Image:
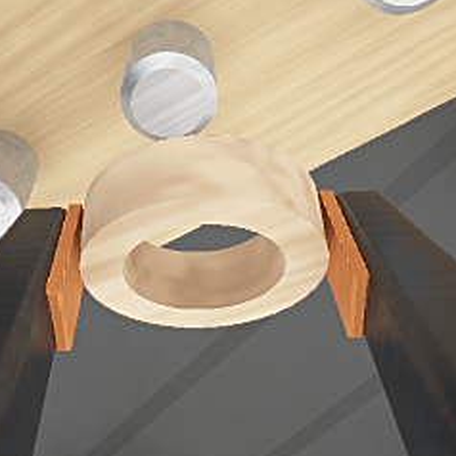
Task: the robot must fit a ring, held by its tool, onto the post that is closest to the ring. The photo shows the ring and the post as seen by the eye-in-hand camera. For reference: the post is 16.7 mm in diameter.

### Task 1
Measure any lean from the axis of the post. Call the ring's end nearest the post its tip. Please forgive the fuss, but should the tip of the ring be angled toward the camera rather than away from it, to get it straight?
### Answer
No
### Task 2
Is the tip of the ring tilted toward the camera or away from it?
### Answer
toward
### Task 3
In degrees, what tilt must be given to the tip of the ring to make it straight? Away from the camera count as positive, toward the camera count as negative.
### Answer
+20.8°
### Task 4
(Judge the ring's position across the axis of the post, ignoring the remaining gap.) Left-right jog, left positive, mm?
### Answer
5 mm
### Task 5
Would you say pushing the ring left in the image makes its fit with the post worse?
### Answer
No
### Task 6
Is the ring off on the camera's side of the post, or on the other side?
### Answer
the other side
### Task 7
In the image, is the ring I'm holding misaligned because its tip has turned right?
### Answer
No
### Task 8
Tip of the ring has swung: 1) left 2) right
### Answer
1
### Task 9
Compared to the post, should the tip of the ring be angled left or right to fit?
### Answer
Right.
